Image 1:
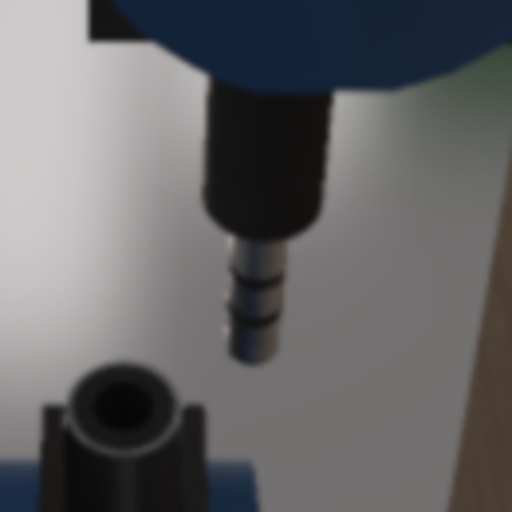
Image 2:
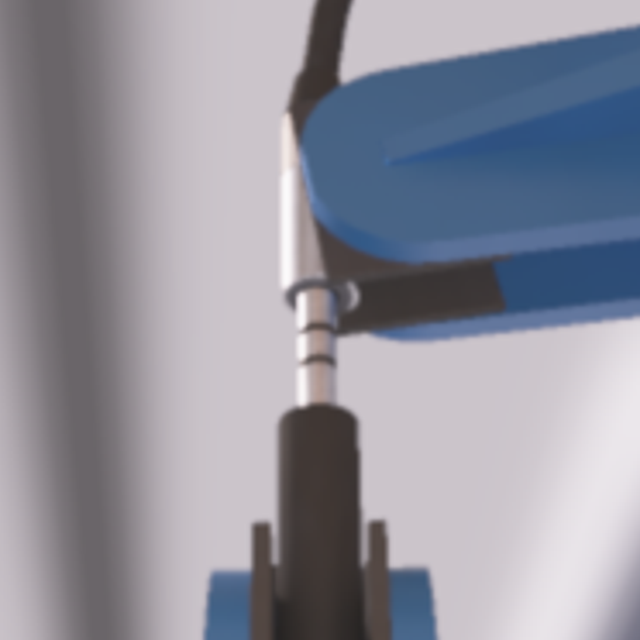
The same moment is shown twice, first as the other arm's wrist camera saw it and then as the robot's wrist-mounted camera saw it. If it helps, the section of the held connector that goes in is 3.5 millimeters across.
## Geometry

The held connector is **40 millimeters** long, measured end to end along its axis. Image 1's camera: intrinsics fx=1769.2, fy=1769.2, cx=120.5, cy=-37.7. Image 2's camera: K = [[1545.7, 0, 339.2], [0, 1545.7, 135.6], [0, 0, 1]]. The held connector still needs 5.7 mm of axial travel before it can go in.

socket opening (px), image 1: [123, 406]
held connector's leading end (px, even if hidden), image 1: [251, 349]
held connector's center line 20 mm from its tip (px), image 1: [267, 124]
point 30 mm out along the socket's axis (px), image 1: [124, 71]
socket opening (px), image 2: [319, 297]
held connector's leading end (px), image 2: [317, 295]
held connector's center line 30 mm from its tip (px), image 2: [320, 595]
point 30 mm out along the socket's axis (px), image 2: [322, 575]
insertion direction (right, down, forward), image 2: [-0.02, -0.75, 0.66]
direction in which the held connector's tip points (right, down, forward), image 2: [-0.02, -0.75, 0.66]
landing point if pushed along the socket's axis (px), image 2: [316, 247]
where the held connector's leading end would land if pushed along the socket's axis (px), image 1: [247, 404]
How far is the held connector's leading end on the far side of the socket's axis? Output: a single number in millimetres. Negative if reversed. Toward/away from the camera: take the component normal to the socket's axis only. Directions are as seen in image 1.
1
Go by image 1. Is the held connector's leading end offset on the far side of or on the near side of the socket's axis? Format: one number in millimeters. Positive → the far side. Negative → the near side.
1
